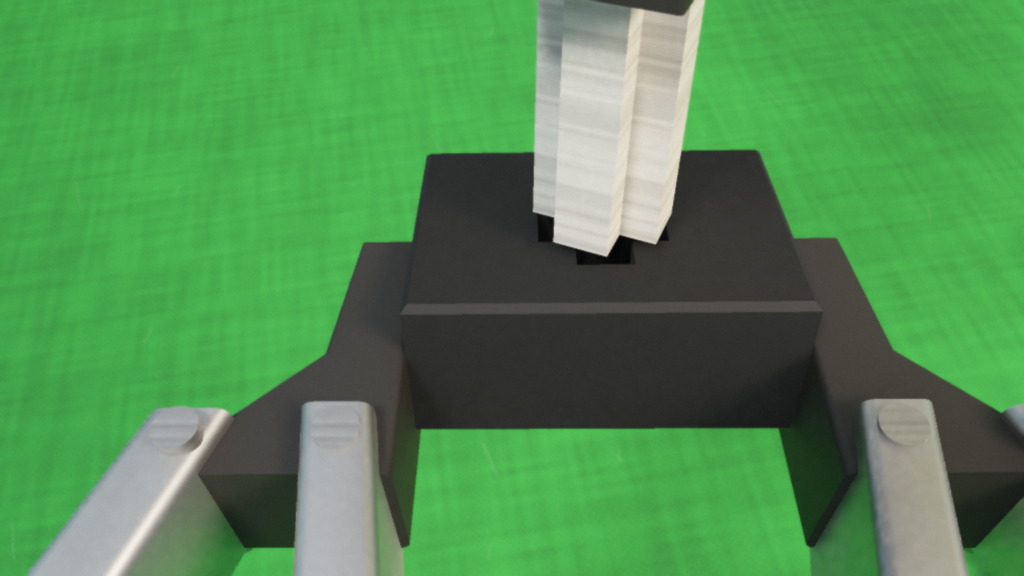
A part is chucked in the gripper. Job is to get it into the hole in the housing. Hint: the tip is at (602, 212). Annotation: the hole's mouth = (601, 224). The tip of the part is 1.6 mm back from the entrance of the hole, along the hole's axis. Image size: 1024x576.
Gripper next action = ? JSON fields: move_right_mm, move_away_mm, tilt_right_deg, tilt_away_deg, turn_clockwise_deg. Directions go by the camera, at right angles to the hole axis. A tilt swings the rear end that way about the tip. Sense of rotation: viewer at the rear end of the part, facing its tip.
{"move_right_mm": 0.0, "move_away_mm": 0.0, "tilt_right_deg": -2, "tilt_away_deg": 1, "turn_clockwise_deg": -23}
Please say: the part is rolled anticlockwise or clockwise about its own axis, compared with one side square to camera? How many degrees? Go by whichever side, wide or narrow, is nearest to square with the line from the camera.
Clockwise, 16°
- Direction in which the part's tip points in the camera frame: [0.00, 0.75, 0.66]
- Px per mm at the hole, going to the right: 9.1
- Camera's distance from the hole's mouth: 9.5 cm
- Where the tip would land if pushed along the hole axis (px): (601, 224)
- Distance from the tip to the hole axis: 0.0 mm
